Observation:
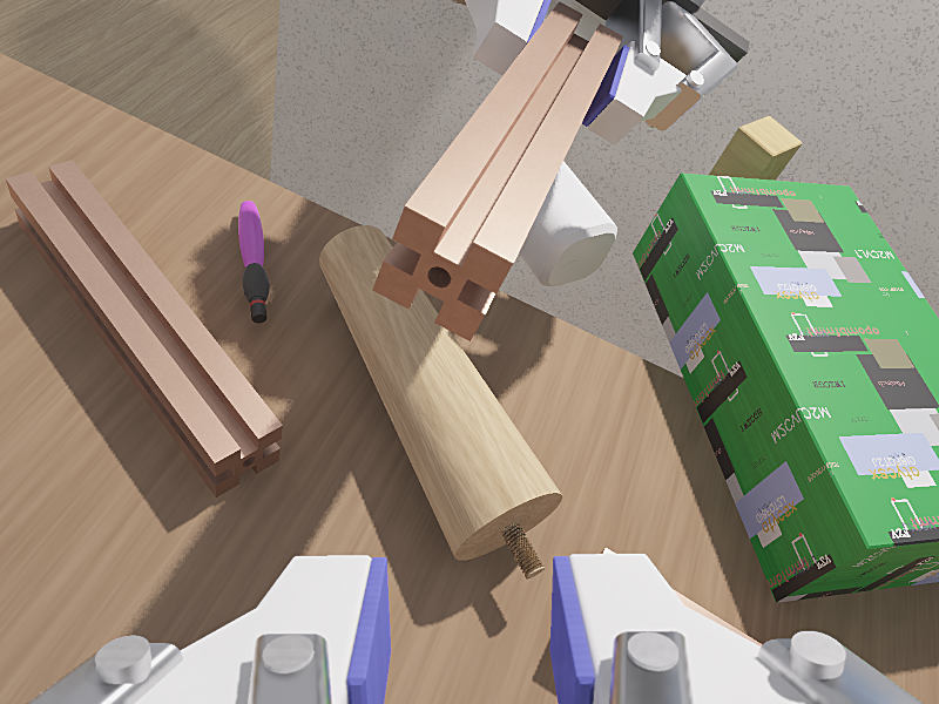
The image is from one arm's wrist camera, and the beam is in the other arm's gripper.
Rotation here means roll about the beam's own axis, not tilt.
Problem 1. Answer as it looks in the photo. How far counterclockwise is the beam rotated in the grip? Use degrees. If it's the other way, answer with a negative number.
+8
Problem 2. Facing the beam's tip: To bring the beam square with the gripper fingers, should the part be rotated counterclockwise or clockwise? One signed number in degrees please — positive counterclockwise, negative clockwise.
-8
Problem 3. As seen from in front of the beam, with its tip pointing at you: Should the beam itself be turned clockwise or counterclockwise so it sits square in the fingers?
Clockwise
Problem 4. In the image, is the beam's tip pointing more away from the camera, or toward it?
Toward
